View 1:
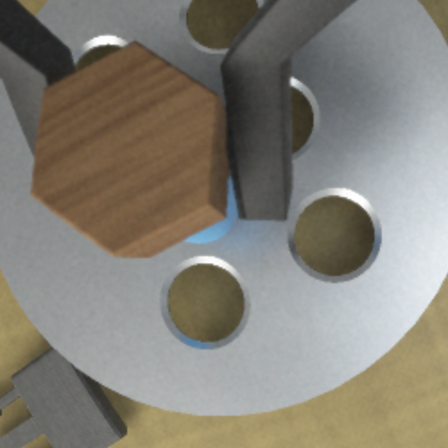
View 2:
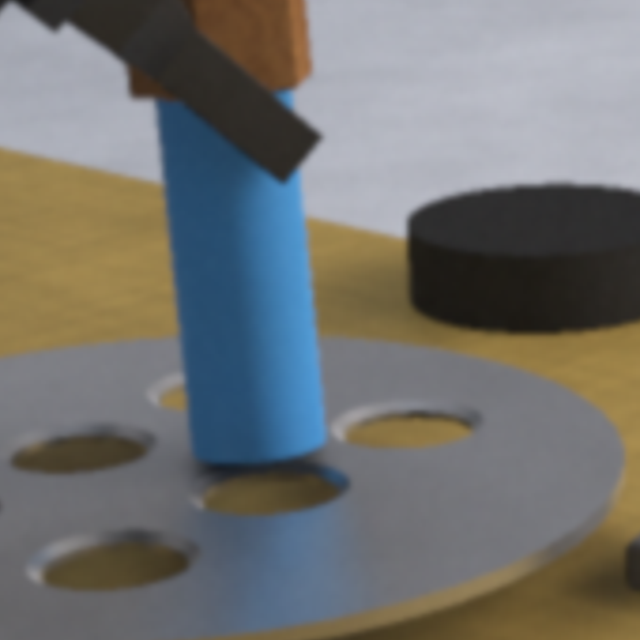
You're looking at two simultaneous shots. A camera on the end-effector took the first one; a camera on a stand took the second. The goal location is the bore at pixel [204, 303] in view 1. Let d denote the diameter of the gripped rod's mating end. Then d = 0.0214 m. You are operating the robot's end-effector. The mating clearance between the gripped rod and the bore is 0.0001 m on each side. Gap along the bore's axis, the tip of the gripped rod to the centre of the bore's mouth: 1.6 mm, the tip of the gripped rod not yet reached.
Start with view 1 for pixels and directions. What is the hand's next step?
Tilt the gripped rod's tail end 5.1° to the left, pivoting on its tip. Shift the gripped rod 1 mm to the right and 27 mm toward the bottom of the picture. Then push it straight in.
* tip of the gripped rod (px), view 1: x=199, y=203
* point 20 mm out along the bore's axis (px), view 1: x=186, y=309
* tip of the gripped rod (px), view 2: x=258, y=445
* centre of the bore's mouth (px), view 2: x=407, y=423
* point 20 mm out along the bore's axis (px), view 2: x=402, y=308
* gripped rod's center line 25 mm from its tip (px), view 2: x=243, y=294
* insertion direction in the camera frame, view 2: [0.00, 0.96, 0.27]
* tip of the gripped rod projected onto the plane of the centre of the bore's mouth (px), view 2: x=259, y=455
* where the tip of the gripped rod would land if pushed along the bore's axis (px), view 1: x=200, y=203
